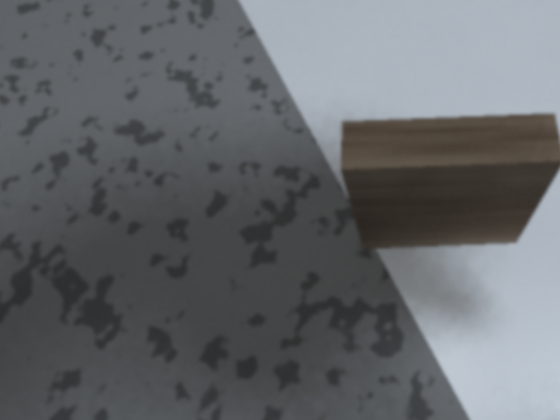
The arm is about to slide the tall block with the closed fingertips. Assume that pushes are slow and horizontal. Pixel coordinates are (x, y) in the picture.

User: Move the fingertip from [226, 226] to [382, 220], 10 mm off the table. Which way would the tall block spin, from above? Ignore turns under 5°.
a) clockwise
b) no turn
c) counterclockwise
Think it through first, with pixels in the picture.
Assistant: In the picture, it goes mostly right.
The center of mass is at [443, 192]. Projected to the push's height, it's at [439, 218].
The push's line passes through the center of mass.
Pushing right, through the center of mass, slides it with almost no turn.
Answer: b
